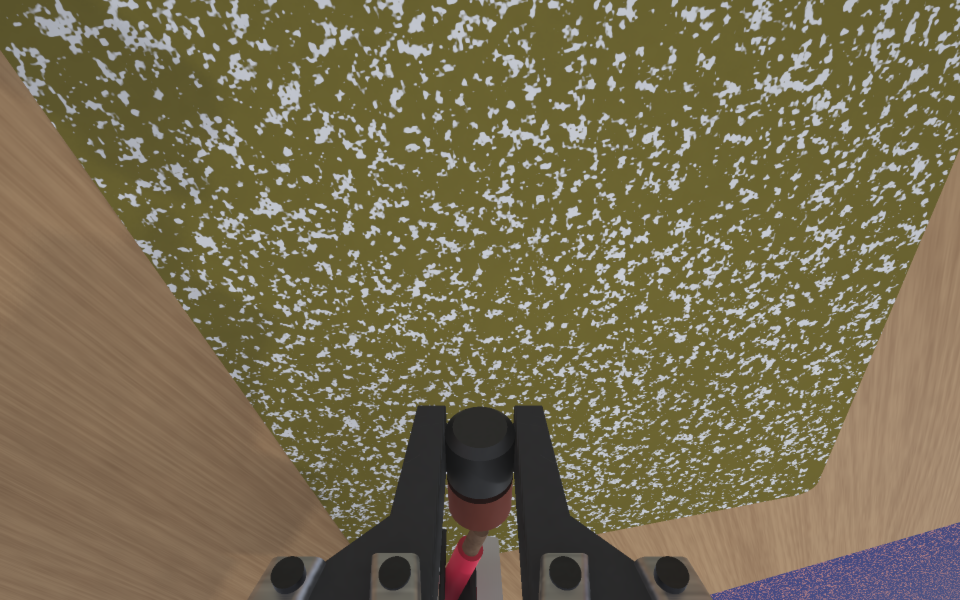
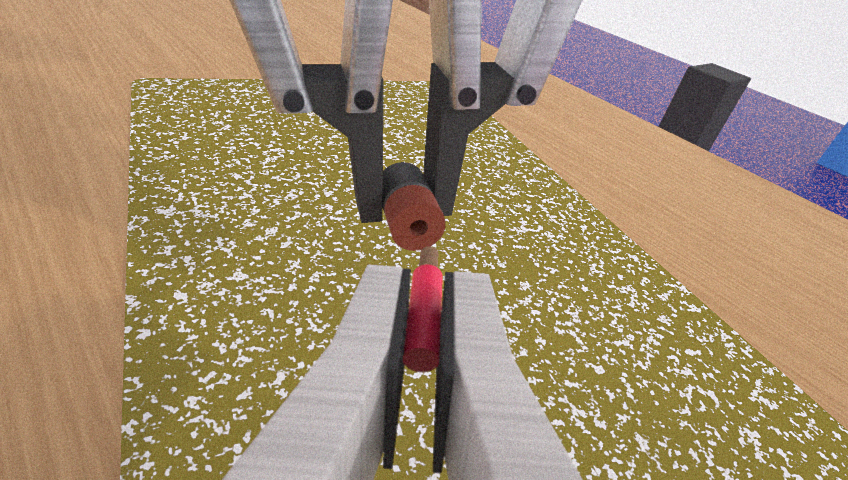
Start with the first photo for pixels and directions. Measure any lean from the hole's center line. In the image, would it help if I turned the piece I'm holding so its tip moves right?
No
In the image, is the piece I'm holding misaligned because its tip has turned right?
Yes
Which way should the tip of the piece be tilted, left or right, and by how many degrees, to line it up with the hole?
Left, 16.9 degrees
